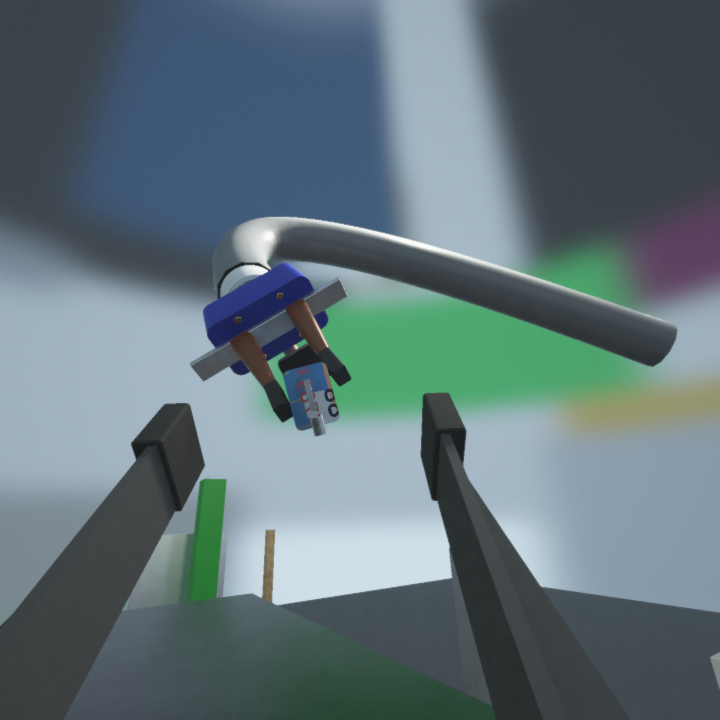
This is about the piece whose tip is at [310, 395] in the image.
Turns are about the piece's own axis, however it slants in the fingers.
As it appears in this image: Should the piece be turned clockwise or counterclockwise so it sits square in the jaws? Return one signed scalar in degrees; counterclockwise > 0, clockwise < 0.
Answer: 17
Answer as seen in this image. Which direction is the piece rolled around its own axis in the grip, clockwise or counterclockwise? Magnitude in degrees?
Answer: Clockwise, 17°
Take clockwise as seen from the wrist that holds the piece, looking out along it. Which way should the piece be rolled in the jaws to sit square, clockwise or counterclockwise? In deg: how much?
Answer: Clockwise, 17°
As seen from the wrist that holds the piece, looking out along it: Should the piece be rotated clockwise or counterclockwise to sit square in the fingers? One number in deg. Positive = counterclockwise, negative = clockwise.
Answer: -17
